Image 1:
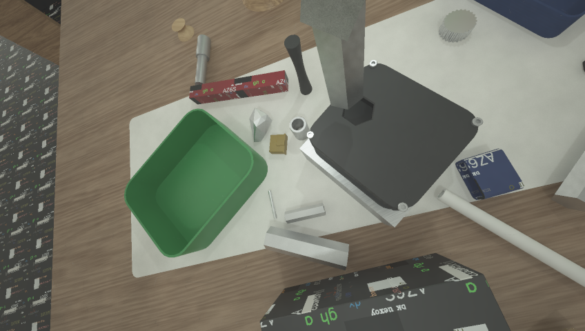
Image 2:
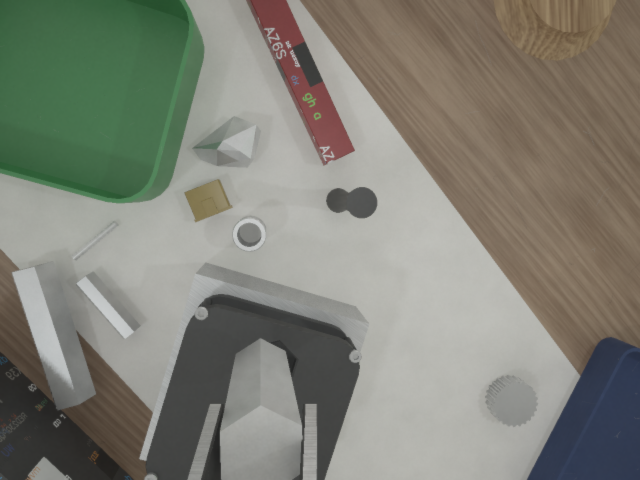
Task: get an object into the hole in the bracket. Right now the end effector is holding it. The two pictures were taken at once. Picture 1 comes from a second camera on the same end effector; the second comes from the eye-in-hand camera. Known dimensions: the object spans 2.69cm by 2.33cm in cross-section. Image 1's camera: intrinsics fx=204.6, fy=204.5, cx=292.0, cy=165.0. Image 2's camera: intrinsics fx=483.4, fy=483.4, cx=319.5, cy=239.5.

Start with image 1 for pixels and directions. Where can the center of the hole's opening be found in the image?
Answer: (358, 109)
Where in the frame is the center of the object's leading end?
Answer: (345, 94)
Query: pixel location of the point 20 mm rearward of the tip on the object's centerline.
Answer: (343, 76)
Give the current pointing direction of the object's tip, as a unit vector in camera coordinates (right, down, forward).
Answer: [0.30, 0.26, 0.92]
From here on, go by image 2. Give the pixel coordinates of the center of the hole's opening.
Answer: (271, 366)
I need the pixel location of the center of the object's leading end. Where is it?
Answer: (261, 366)
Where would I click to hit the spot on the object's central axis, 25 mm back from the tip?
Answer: (261, 382)
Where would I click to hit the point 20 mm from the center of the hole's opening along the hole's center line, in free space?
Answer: (271, 380)
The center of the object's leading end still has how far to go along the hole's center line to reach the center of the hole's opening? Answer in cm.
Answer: 2.8 cm
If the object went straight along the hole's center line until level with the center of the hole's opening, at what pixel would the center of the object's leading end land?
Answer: (261, 347)
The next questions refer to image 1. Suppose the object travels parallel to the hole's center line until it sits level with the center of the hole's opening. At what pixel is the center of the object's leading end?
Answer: (344, 111)
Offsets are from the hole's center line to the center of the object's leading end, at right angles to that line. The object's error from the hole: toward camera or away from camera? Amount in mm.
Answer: Toward camera, 2 mm.
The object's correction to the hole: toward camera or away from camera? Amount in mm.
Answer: Away from camera, 2 mm.
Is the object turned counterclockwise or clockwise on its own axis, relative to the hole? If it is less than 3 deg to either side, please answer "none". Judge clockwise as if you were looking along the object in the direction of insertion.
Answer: Counterclockwise
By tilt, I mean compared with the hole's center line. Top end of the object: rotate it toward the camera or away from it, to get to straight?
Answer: Toward
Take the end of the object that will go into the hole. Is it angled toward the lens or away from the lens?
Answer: Toward the lens
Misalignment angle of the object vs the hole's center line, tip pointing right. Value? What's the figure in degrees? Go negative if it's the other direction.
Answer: 4
